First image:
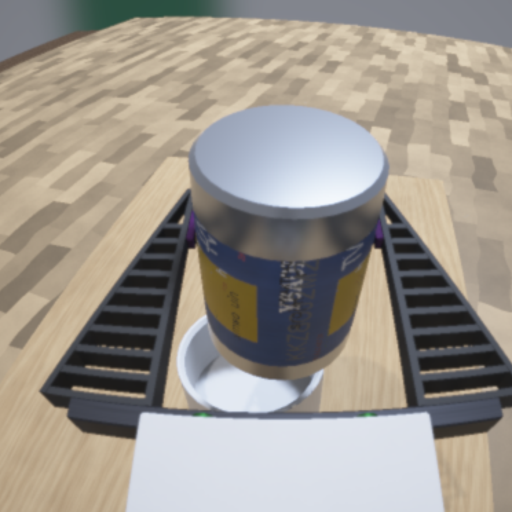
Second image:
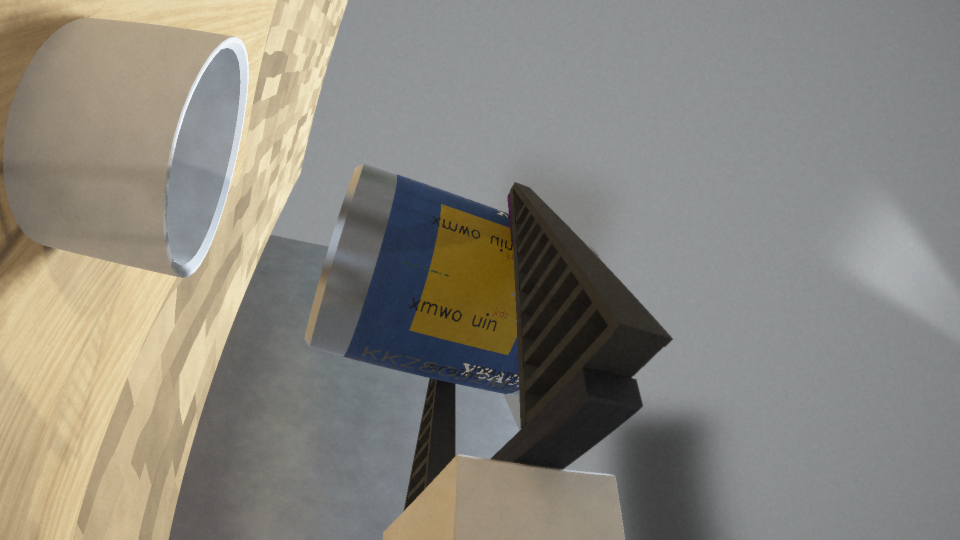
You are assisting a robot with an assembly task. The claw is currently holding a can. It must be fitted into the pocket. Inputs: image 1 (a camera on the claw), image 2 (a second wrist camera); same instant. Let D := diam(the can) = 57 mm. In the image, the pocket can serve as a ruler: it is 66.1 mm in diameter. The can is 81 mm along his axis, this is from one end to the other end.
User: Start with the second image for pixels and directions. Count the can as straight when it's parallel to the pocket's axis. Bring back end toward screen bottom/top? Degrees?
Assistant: Toward screen top, 5°
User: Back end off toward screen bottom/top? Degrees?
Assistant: Toward screen bottom, 5°
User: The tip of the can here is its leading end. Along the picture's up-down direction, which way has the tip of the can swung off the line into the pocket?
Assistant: Upward
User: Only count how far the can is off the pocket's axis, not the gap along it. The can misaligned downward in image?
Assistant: Yes
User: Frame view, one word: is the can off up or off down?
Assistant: down
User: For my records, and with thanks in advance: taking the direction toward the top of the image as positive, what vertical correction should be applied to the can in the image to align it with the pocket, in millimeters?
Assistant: +20.7 mm
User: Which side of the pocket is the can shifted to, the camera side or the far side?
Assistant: The camera side, 2.5 mm.
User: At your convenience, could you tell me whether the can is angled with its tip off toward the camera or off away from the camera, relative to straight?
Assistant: Away
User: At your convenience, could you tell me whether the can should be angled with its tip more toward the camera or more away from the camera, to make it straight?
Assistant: Toward
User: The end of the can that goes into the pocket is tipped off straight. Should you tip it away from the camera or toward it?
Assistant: toward
